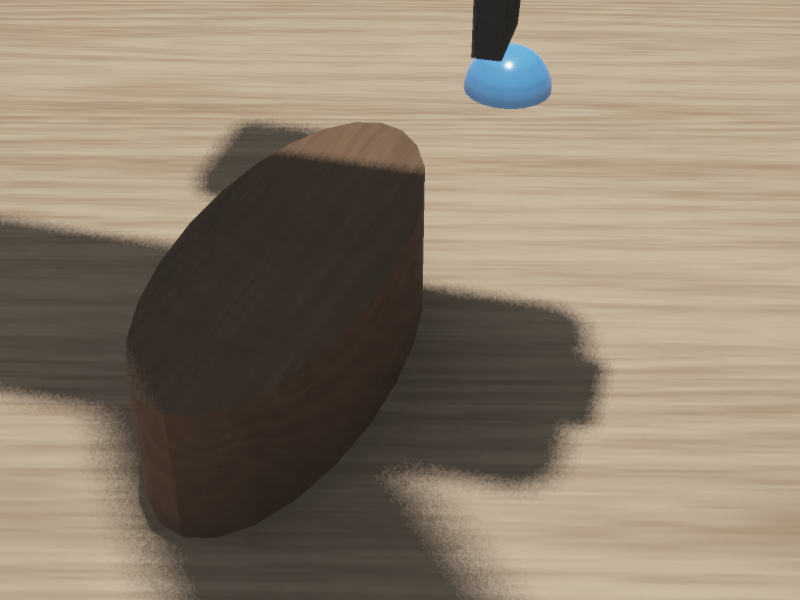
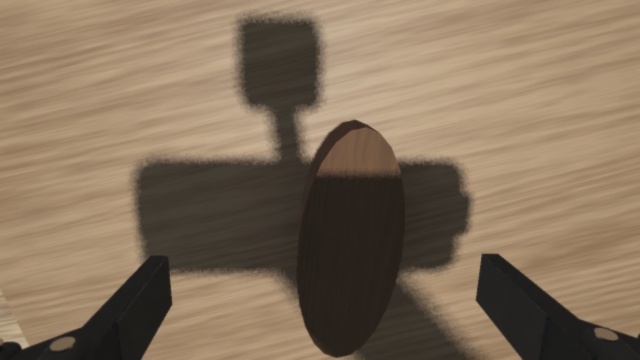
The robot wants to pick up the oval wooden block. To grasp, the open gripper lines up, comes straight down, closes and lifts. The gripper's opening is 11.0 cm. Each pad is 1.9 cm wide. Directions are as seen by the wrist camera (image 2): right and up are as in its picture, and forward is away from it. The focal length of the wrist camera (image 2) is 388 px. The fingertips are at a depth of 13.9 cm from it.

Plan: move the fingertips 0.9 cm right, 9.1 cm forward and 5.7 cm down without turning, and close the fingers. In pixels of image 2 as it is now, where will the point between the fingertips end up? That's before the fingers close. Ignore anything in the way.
(339, 335)

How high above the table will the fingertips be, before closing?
1.3 cm

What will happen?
It slips out as the fingers close.

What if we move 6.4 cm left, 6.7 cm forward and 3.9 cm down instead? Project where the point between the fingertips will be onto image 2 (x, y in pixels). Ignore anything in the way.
(204, 319)

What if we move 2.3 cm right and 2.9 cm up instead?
(390, 198)
